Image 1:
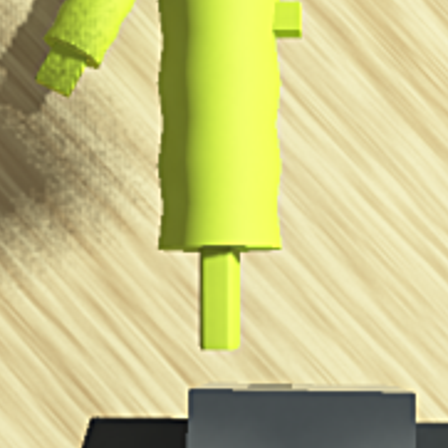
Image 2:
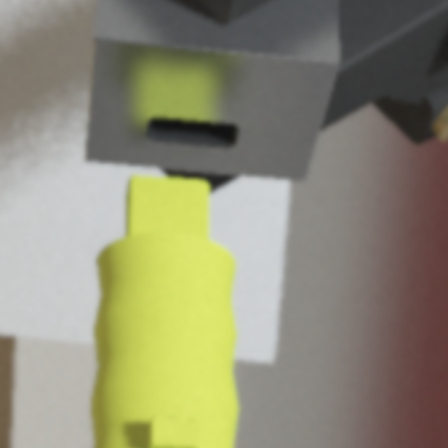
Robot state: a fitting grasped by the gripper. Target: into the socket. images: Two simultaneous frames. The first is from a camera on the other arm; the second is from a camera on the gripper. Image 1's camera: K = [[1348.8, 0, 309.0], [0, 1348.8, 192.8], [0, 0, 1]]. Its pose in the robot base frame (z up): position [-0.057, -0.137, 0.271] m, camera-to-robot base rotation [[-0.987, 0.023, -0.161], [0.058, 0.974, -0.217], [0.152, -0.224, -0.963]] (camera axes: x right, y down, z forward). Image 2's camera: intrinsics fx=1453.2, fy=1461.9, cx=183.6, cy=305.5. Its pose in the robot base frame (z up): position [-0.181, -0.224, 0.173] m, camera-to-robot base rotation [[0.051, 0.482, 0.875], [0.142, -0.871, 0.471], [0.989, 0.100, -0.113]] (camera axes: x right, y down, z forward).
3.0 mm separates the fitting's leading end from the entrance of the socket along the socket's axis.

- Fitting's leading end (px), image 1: (220, 349)
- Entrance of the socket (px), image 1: (270, 386)
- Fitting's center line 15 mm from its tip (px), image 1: (219, 176)
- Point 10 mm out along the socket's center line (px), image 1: (272, 268)
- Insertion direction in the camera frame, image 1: [-0.02, 0.99, -0.12]
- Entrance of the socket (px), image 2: (192, 132)
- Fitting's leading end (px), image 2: (167, 186)
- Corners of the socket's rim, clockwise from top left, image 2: (151, 117), (237, 125), (232, 147), (148, 139)
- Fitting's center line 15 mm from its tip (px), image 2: (165, 325)
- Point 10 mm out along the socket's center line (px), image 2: (189, 221)
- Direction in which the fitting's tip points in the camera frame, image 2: [0.01, -0.86, 0.51]
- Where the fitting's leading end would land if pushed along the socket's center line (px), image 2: (168, 160)
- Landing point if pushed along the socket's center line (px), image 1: (219, 384)
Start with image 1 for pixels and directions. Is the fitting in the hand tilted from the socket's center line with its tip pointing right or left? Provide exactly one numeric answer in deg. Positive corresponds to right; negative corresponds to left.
+1.5
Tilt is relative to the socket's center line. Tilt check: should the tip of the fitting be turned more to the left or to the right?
left
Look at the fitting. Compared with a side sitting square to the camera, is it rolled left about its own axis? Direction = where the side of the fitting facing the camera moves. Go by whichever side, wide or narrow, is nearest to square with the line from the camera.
Yes
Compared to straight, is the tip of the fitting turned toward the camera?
No
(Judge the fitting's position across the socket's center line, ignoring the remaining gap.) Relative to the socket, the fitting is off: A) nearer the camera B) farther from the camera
B
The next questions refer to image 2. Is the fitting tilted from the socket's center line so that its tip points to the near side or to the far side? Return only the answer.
Near side
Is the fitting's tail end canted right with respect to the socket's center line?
Yes
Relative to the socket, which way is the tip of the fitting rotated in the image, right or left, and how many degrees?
Left, 1.6 degrees
